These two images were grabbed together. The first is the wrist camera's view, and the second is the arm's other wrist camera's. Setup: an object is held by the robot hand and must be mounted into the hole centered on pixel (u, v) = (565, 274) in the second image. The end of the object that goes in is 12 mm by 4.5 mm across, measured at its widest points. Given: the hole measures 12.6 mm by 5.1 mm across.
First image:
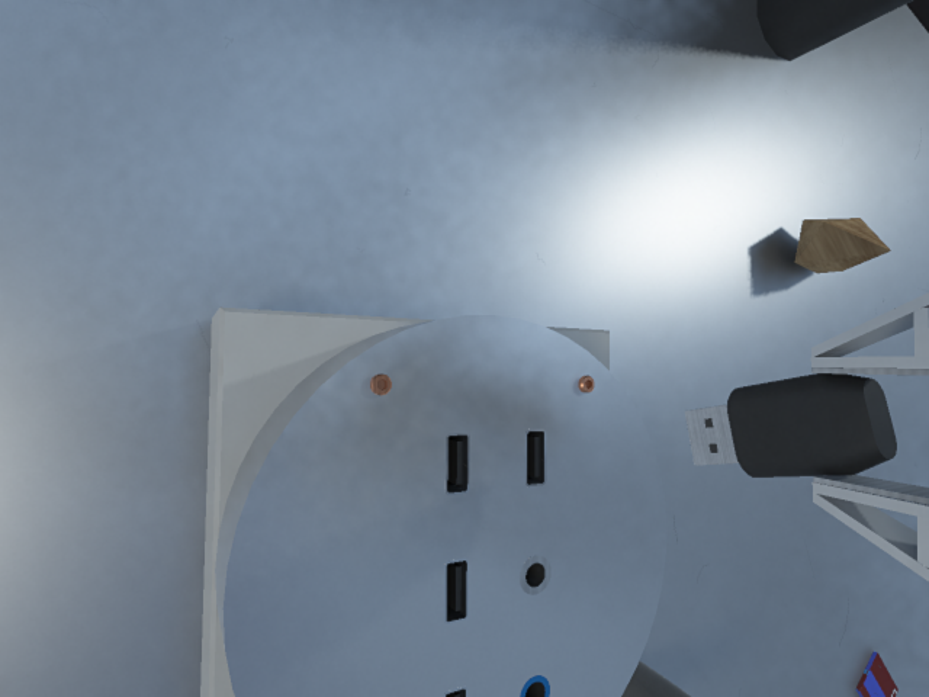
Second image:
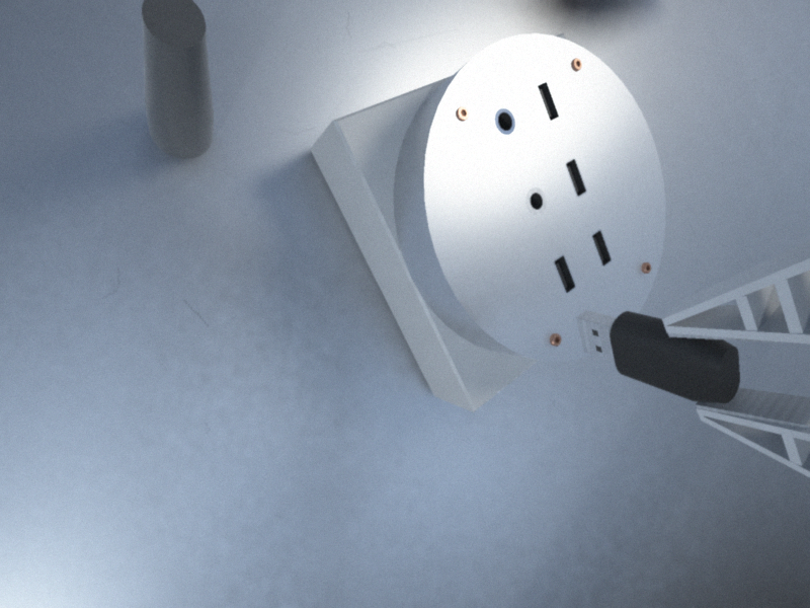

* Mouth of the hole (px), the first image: (535, 457)
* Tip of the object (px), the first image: (695, 437)
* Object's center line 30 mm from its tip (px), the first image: (840, 422)
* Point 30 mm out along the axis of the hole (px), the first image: (626, 479)
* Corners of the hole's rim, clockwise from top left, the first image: (527, 431), (544, 430), (544, 483), (526, 484)
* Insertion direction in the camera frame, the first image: [-0.47, 0.04, 0.88]
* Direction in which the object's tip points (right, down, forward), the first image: [-0.50, 0.22, 0.84]
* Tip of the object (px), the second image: (584, 331)
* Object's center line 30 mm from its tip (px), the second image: (698, 365)
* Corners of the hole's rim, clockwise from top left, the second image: (553, 261), (563, 255), (575, 286), (566, 293)
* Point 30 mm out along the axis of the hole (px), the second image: (645, 269)
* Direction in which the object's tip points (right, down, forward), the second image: [-0.48, -0.20, 0.85]
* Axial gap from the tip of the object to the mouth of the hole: 25.3 mm
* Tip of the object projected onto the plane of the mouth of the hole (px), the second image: (523, 325)
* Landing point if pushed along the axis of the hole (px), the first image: (614, 427)
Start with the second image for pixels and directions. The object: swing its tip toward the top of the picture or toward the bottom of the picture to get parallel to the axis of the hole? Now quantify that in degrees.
Down, 10.7°
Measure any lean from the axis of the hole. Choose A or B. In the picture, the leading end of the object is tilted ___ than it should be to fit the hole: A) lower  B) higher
B
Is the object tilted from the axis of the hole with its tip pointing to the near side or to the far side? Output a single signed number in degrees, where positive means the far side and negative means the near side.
-3.2
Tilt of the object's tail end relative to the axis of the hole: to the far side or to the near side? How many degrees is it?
Far side, 3.2°
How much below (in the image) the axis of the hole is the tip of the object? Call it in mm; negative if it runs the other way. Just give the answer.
17.7
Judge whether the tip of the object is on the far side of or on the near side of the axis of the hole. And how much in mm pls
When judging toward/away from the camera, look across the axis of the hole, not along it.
Near side, 18.8 mm
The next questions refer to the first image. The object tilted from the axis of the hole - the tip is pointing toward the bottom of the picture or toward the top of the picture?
Down
